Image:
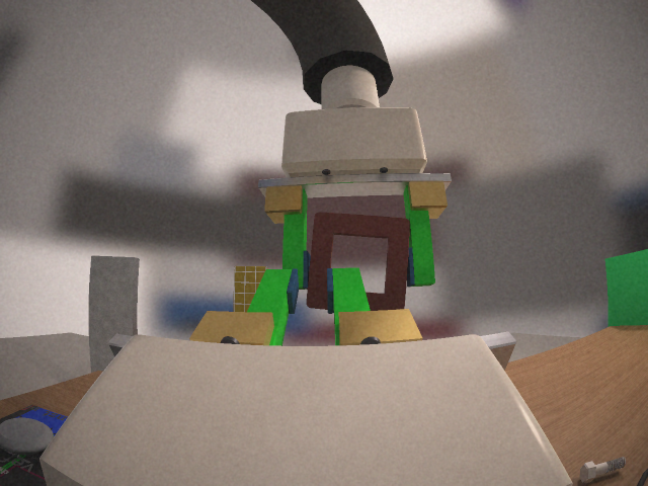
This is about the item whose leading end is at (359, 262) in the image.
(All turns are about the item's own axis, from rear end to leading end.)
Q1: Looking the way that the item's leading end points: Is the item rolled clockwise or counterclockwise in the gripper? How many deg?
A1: counterclockwise, 6°
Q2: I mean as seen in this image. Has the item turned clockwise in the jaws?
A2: yes
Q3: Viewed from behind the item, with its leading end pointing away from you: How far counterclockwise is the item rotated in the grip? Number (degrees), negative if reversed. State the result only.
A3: 6
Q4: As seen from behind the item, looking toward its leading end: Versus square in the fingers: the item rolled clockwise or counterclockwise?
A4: counterclockwise
